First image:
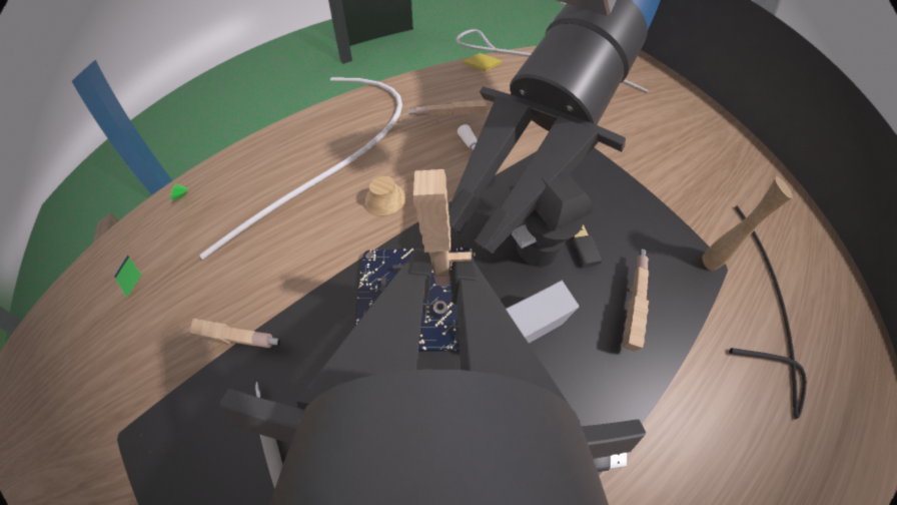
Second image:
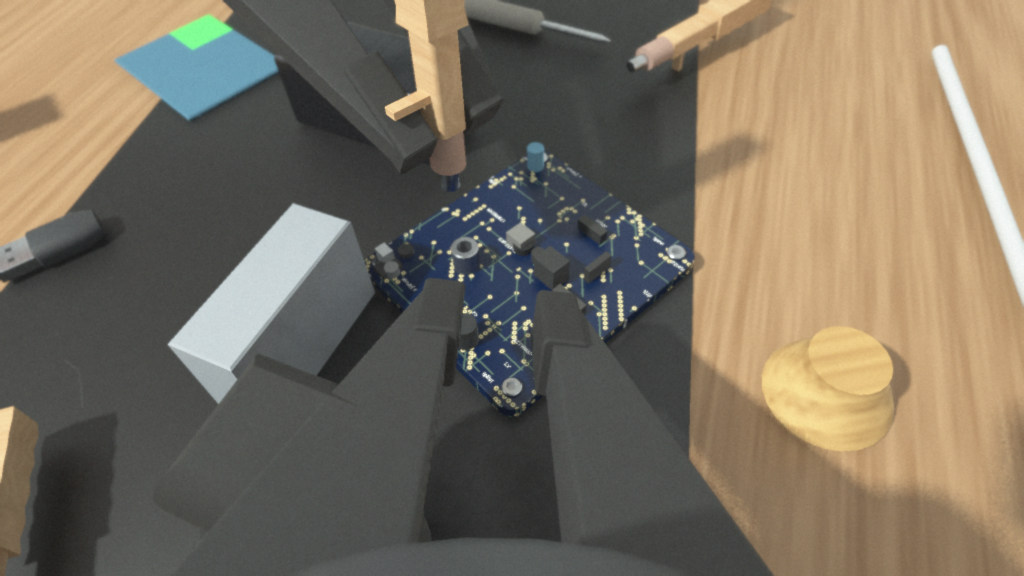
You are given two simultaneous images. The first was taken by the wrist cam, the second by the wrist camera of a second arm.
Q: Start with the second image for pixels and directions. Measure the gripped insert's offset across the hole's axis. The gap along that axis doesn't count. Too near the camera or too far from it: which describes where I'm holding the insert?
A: Too near the camera.
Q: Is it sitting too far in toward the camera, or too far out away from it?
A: Too far in toward the camera
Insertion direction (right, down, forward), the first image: [0.00, 0.52, 0.85]
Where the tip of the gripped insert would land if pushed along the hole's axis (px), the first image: [444, 303]
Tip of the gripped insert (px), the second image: [450, 186]
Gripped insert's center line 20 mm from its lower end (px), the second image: [443, 121]
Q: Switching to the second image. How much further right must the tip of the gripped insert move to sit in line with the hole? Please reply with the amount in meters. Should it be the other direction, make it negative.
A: 0.0012
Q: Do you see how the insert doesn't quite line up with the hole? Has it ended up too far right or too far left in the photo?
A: It's ended up too far left.
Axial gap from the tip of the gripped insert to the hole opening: 0.0273 m
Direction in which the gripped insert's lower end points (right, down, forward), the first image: [0.05, 0.50, 0.87]
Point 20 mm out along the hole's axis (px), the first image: [439, 293]
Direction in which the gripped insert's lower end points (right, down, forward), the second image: [0.02, 0.65, 0.76]
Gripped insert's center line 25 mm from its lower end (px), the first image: [440, 261]
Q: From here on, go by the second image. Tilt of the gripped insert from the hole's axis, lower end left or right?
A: Left
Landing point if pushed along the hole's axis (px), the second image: [461, 254]
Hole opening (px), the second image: [464, 246]
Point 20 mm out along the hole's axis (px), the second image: [457, 198]
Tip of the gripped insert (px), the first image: [444, 284]
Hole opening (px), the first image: [440, 306]
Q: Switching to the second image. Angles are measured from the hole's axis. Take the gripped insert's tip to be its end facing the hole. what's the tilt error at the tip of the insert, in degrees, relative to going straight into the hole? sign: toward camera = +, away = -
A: +3°
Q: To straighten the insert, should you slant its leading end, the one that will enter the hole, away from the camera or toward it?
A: away
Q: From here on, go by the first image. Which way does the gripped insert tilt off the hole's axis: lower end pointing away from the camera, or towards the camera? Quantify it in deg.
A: 1° away
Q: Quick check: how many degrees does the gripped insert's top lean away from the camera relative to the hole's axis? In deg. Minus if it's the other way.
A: -1
